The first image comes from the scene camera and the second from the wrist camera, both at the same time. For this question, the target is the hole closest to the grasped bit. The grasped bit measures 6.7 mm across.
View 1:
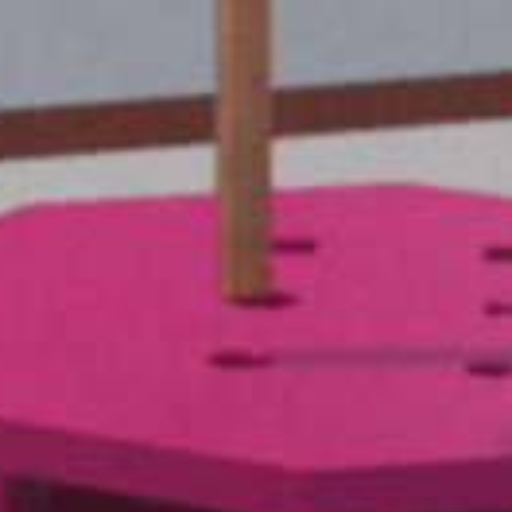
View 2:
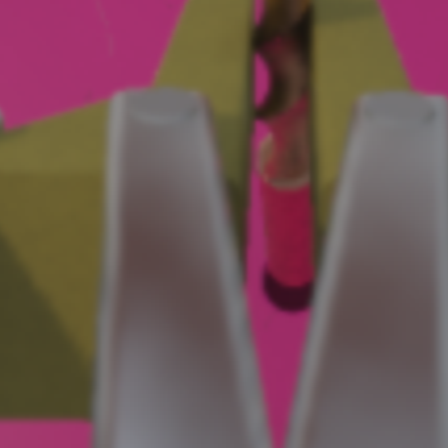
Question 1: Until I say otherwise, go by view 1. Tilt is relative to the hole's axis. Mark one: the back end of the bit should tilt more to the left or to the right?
right

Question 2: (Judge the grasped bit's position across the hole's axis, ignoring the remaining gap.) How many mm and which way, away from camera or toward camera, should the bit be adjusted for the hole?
1 mm toward the camera.

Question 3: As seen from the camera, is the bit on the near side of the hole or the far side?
far

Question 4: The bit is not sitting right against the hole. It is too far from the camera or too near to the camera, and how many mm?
Too far from the camera, by 1 mm.

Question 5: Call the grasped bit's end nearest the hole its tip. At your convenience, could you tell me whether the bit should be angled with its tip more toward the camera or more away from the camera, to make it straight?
Away

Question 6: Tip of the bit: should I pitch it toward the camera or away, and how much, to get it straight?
Away, 4°
